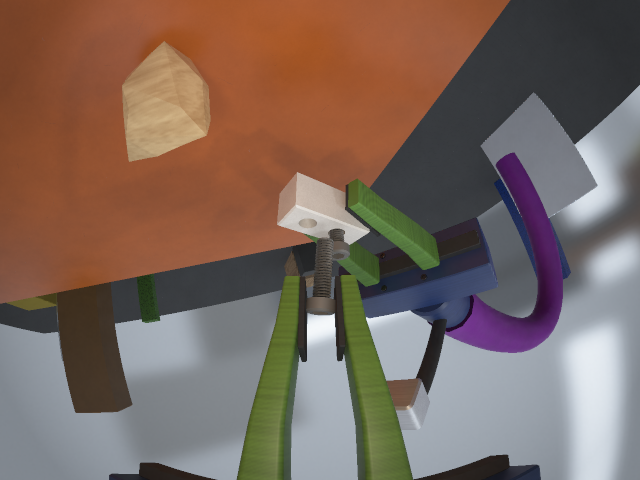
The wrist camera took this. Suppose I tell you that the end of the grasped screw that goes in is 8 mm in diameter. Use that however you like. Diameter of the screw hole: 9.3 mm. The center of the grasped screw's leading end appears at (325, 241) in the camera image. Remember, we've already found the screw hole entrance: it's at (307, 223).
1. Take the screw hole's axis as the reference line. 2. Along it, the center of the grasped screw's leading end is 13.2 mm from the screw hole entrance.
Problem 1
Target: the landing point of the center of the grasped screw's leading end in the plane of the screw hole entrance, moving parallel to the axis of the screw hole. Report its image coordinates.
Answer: (324, 217)
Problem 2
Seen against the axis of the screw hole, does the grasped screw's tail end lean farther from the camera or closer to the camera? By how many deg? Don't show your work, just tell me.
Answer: Farther, 2 degrees
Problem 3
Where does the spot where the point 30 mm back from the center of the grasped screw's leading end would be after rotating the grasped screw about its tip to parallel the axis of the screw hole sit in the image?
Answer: (327, 305)
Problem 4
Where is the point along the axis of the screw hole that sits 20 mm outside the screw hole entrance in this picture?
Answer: (307, 259)
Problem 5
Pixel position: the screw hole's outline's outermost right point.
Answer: (317, 223)
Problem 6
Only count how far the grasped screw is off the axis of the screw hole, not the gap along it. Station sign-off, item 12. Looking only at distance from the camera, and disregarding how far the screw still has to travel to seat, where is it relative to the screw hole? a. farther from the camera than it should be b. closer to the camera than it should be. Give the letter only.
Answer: b
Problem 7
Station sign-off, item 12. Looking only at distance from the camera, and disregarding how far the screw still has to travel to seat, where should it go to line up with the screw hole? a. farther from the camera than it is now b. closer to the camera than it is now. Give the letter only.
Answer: a
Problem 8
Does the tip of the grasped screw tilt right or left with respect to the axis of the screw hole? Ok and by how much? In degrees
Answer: Right, 5 degrees
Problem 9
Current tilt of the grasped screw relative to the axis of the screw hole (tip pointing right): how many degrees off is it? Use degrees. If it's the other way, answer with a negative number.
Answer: 5
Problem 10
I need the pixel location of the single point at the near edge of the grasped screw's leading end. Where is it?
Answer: (325, 237)
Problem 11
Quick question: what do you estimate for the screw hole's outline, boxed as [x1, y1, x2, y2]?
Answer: [298, 218, 317, 228]
